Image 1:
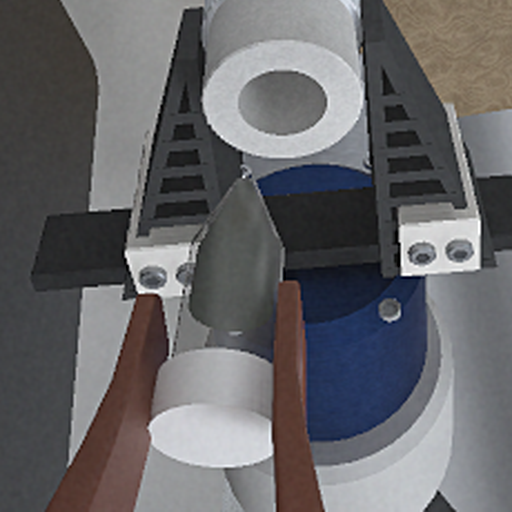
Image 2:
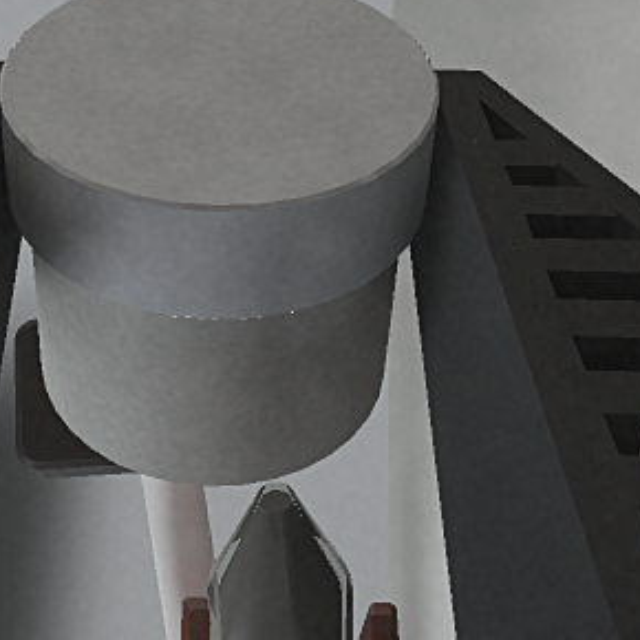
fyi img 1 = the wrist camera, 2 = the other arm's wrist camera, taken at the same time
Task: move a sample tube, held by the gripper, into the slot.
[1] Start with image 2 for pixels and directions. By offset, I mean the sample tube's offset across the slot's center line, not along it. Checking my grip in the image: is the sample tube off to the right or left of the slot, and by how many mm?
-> Right, 6.2 mm
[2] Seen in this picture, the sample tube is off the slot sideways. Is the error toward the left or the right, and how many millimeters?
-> Toward the right, 6.2 mm
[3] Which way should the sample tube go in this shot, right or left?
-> It should go left.
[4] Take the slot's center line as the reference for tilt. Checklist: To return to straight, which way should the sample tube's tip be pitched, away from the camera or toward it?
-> The tip should be pitched 1.9° toward the camera.
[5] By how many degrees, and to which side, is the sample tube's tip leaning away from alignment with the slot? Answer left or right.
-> 4.0 degrees, left
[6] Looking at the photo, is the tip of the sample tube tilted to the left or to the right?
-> To the left.
